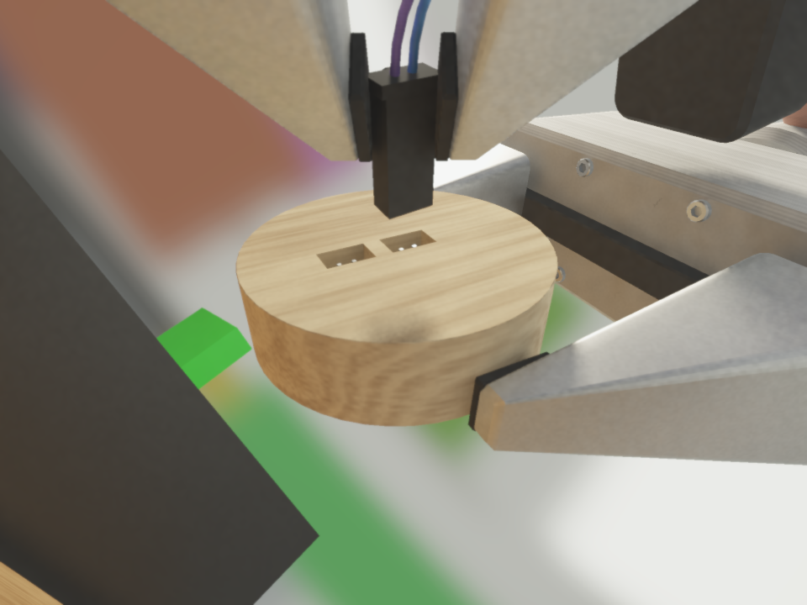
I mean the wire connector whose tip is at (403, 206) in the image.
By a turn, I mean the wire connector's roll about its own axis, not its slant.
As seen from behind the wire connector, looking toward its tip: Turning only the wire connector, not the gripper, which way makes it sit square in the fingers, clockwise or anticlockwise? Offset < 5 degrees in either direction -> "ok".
Clockwise

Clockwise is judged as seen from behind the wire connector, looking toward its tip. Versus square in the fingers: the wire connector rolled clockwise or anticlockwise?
Anticlockwise

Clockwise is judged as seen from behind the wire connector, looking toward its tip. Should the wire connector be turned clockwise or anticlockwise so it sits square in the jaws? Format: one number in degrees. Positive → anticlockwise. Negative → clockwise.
-31

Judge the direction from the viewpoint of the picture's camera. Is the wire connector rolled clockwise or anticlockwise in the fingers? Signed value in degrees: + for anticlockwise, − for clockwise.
31
